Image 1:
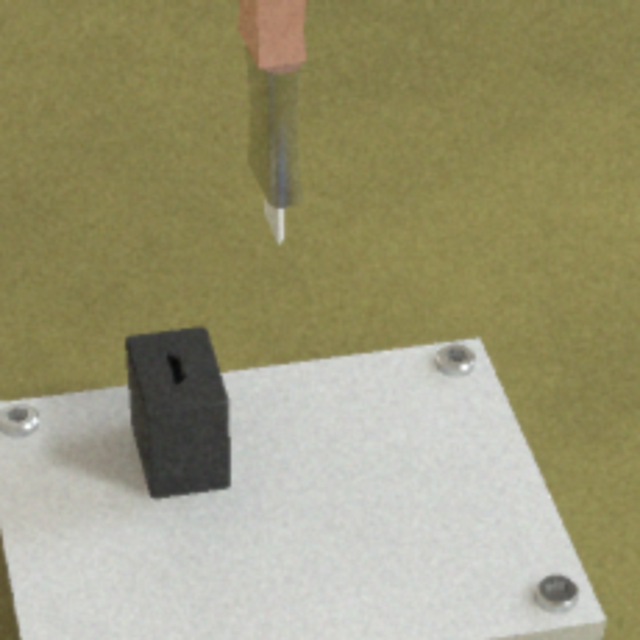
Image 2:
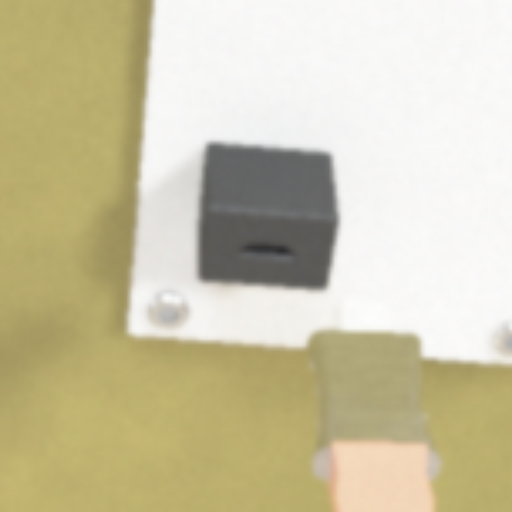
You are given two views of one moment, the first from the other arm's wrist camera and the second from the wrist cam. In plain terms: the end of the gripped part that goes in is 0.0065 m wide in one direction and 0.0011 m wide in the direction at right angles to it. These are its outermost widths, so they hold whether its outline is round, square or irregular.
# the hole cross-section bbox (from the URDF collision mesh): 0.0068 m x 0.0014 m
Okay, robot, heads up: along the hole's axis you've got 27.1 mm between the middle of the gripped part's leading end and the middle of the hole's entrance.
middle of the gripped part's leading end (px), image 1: (276, 229)
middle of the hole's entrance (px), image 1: (176, 367)
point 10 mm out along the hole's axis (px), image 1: (173, 310)
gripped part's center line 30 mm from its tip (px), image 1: (270, 12)
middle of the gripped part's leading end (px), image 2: (360, 304)
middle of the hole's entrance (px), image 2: (267, 251)
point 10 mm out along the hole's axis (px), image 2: (269, 297)
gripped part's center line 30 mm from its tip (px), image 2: (379, 494)
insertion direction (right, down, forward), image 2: [0.00, -0.62, 0.78]
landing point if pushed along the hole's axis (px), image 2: (344, 174)
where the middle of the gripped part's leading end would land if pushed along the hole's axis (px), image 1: (275, 393)

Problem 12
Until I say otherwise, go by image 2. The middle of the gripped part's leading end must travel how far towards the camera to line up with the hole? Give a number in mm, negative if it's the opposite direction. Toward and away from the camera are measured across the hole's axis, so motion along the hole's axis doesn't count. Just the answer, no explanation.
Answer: -10.6

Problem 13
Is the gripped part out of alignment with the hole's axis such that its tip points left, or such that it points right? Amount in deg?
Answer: right, 1°

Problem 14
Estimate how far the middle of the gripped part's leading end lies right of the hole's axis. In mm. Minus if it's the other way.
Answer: 10.5

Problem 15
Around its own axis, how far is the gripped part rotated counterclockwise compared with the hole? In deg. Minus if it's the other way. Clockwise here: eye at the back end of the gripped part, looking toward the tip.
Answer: 4

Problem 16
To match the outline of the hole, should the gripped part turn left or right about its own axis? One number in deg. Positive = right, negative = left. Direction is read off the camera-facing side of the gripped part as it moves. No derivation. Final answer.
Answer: 4

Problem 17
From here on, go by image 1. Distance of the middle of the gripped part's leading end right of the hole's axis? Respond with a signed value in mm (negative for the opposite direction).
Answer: 13.8
